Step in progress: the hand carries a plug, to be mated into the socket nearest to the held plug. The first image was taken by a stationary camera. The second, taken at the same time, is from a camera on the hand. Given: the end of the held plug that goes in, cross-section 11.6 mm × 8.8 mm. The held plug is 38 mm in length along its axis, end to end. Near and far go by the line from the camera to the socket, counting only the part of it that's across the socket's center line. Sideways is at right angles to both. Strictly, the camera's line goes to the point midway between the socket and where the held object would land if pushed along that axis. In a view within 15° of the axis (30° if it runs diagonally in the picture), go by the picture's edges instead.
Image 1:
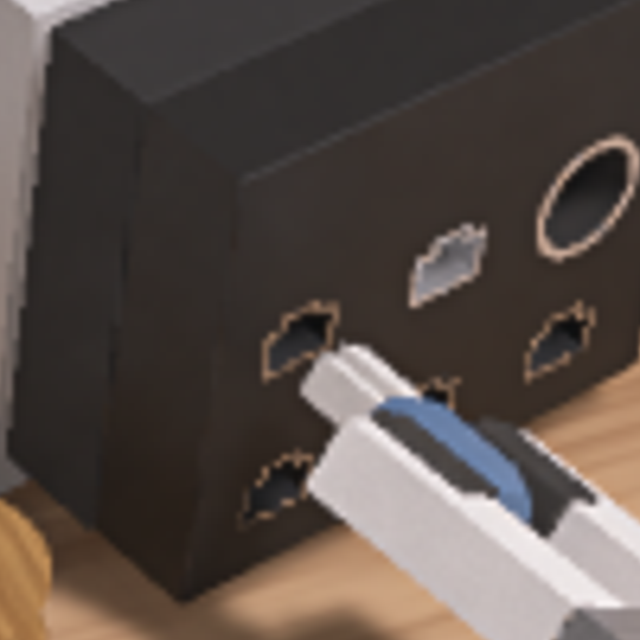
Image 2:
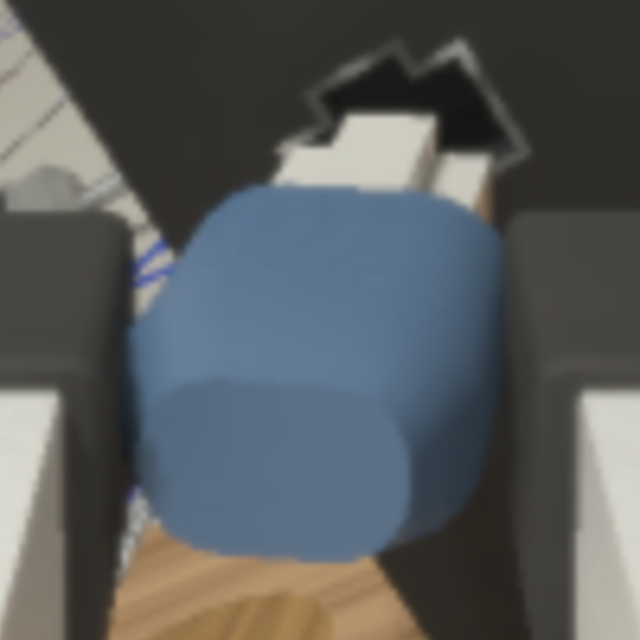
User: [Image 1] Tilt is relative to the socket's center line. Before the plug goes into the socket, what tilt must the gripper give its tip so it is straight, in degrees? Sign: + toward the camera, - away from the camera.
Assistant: +7°
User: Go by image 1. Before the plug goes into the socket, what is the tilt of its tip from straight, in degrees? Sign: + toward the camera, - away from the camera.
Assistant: -7°
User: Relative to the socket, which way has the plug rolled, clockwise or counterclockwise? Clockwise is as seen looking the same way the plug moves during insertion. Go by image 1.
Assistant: clockwise
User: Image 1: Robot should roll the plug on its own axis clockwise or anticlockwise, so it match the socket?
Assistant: anticlockwise
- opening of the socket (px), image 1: (299, 341)
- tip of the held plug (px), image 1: (335, 377)
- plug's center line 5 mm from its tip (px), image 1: (356, 395)
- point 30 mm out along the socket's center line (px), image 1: (439, 457)
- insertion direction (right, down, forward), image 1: [-0.65, -0.52, 0.55]
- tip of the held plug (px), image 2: (392, 204)
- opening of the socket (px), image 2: (404, 150)
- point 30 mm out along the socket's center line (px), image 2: (399, 336)
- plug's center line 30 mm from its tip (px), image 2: (303, 402)
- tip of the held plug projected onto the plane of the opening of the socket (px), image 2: (394, 156)
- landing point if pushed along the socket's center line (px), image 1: (295, 343)
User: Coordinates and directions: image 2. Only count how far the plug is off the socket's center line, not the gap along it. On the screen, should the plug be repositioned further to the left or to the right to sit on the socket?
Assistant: It should be repositioned further to the right.
